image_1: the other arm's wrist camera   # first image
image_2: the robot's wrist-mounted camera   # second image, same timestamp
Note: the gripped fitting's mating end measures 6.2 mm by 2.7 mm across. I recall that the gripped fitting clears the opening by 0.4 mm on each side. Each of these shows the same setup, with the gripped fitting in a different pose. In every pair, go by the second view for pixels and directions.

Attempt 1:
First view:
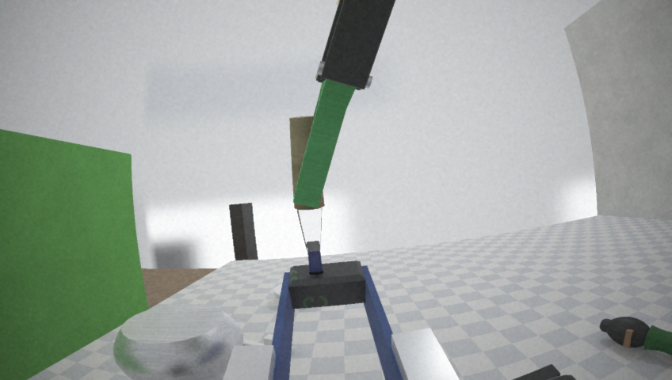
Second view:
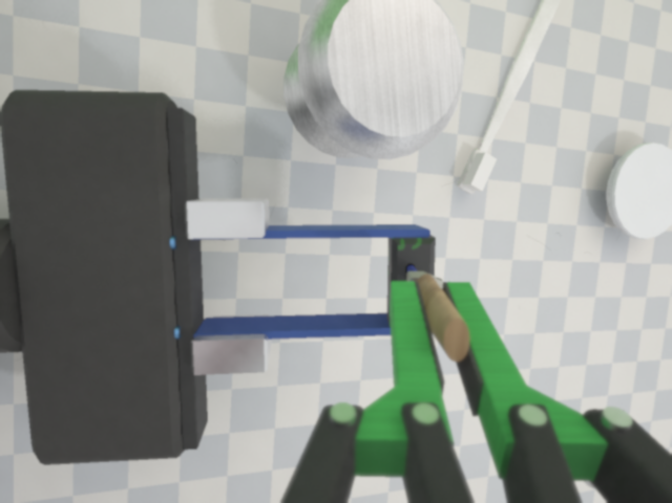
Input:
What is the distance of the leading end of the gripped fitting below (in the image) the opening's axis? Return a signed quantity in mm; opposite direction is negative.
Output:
0.0
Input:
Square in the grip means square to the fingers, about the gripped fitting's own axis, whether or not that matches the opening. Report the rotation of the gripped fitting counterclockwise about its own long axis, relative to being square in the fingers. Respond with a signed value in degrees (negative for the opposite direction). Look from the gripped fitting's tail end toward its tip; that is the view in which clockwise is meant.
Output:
0
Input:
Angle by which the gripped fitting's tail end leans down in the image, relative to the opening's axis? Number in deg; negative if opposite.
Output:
0
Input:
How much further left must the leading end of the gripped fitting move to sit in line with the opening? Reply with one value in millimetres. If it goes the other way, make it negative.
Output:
0.0
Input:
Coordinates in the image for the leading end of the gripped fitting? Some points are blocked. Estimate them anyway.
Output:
(410, 273)

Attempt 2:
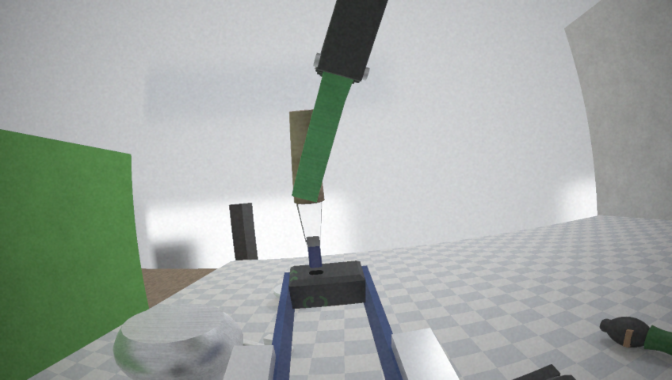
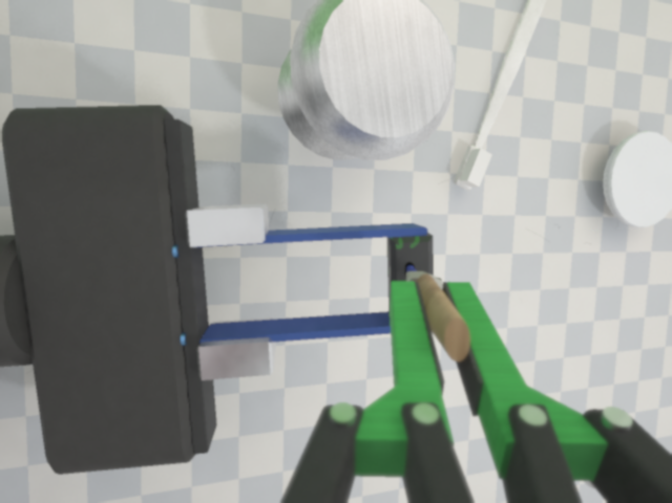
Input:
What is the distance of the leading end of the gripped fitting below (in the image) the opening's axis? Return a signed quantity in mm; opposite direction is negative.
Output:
+0.2
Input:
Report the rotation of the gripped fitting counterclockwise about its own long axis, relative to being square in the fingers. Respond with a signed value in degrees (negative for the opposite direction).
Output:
+2
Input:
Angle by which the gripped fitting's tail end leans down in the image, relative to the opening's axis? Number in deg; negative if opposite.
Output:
0
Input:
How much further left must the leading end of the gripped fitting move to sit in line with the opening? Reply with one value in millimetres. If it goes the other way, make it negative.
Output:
-0.3
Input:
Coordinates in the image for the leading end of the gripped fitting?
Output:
(410, 273)
